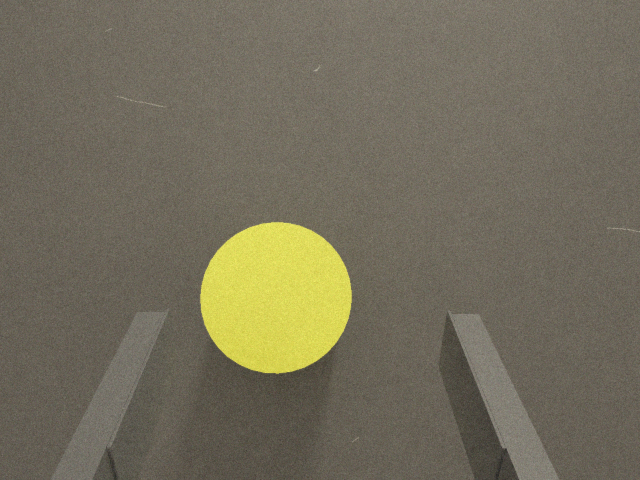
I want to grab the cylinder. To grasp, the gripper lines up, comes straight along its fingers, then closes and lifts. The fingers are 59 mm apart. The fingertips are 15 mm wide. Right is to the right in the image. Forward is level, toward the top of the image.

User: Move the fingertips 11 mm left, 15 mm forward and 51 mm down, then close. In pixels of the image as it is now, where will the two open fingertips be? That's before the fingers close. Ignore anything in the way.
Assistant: (183, 295) and (366, 296)

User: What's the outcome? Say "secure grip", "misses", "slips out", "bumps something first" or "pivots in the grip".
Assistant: secure grip
